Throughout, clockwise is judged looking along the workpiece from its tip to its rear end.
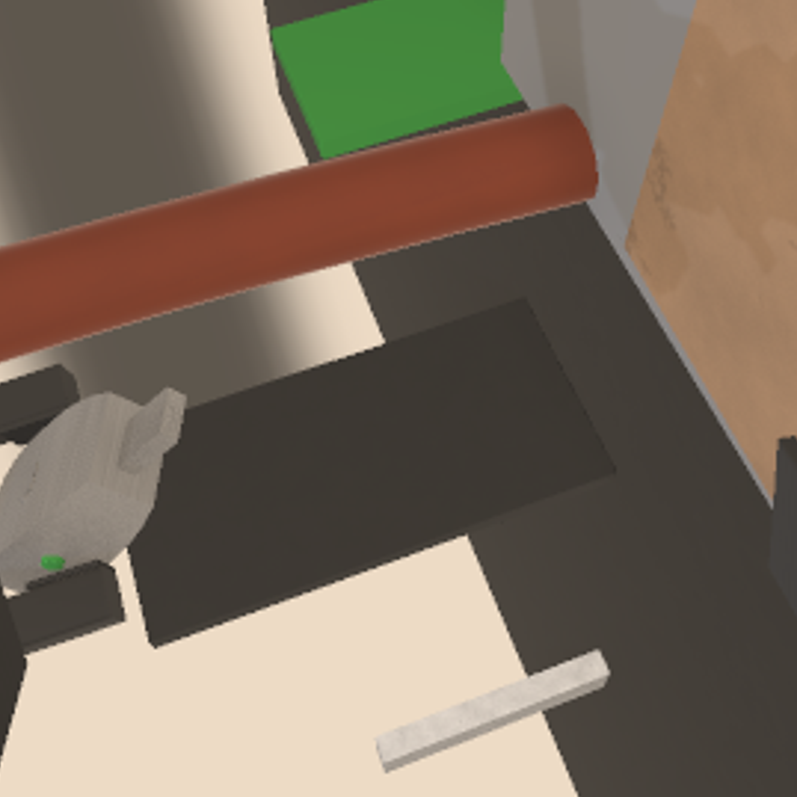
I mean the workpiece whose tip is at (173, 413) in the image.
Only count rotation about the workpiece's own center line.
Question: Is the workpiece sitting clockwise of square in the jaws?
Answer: yes
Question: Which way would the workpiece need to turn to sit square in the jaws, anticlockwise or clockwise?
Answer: anticlockwise
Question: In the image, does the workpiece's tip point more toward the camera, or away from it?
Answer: toward
